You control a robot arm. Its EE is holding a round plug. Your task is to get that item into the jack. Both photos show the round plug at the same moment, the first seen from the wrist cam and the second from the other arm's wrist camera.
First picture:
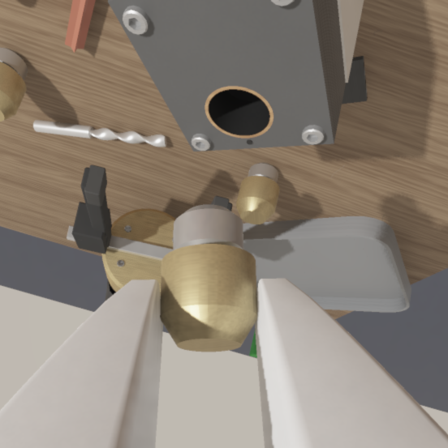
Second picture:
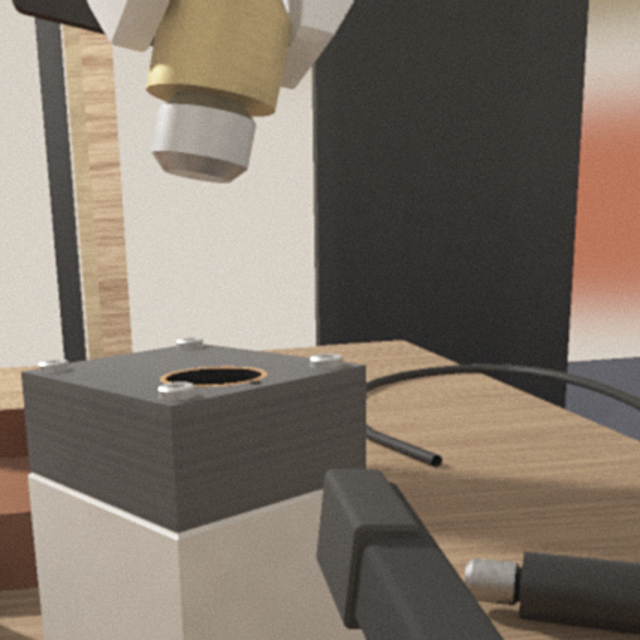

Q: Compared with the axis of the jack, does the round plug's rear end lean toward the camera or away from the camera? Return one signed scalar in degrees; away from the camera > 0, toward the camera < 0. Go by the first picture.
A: -2

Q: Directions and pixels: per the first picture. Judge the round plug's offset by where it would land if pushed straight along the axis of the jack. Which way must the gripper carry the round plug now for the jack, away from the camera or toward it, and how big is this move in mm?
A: Away from the camera, 4.1 mm.

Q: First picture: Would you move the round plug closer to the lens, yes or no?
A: No

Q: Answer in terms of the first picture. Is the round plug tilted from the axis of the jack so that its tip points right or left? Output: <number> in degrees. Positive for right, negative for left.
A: -14

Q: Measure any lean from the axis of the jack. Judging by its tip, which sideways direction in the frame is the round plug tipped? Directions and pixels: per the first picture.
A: Left
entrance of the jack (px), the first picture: (238, 113)
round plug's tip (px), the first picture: (208, 216)
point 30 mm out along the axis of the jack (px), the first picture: (216, 198)
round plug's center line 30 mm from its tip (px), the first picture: (208, 322)
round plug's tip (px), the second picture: (196, 176)
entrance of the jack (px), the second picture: (213, 376)
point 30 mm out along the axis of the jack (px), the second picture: (206, 221)
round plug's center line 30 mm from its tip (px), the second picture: (226, 12)
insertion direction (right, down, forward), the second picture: [0.06, 0.97, 0.25]
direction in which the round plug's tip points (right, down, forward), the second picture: [-0.17, 0.97, 0.20]
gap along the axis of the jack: 38.6 mm
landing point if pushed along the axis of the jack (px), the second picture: (205, 373)
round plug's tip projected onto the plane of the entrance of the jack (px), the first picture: (238, 103)

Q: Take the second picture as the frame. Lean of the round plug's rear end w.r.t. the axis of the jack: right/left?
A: right

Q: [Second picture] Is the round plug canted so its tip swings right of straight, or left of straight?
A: Left
